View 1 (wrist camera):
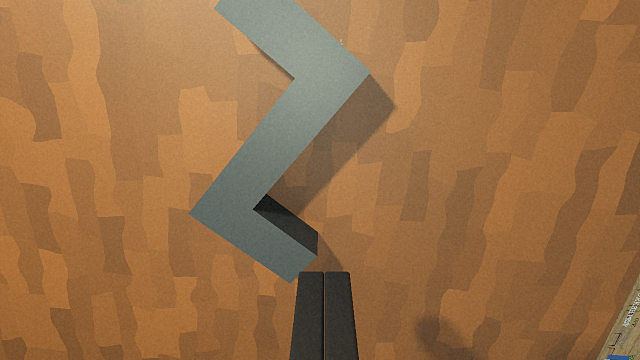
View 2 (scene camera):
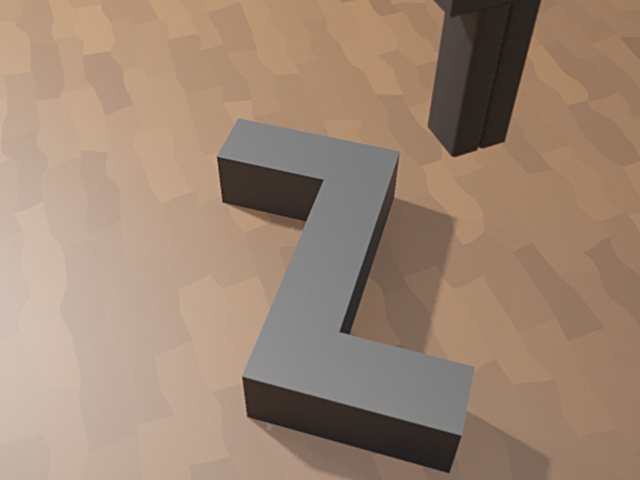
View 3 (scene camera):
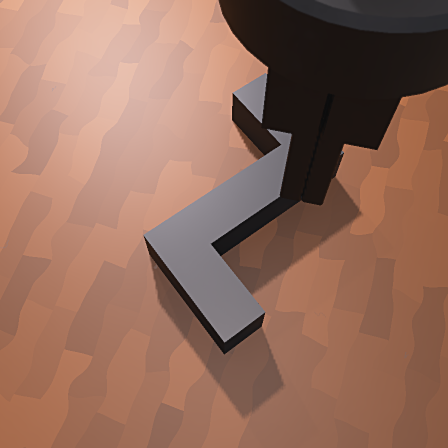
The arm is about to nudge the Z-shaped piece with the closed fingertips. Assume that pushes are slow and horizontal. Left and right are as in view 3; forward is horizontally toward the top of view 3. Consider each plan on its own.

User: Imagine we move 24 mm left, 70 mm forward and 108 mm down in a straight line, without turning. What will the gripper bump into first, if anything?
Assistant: The Z-shaped piece

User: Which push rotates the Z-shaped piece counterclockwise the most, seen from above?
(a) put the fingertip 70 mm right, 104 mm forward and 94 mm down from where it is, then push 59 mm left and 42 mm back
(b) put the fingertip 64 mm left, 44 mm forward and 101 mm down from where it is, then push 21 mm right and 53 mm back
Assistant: (b)

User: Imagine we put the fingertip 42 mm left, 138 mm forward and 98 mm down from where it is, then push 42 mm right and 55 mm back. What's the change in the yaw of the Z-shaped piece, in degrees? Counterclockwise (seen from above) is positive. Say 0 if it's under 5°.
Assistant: -19

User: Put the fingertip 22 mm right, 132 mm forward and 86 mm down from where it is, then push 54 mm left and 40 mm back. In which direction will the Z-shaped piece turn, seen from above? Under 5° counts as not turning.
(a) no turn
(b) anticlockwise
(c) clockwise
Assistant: b

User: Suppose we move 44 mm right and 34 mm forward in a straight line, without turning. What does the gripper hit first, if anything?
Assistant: Nothing

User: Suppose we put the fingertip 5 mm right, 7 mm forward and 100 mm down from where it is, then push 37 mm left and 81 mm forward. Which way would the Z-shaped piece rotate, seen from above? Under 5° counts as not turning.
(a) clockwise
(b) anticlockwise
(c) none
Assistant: b

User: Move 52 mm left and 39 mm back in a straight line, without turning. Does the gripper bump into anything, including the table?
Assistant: No.

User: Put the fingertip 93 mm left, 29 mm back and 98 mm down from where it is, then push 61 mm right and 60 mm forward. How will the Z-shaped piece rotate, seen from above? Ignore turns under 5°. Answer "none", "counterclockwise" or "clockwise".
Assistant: none

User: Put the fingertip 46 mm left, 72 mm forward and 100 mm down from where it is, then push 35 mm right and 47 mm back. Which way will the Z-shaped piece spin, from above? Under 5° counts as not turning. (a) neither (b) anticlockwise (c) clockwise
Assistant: a

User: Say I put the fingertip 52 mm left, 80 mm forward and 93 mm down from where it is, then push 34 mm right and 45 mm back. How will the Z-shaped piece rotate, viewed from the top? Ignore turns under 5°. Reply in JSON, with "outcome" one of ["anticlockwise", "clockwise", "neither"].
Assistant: {"outcome": "neither"}

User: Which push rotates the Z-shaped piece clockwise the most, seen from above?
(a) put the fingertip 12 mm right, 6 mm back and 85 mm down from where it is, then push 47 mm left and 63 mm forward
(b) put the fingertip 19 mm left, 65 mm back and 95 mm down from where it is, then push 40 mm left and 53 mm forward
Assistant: (b)

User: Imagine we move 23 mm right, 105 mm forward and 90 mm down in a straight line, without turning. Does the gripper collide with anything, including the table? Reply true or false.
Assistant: true
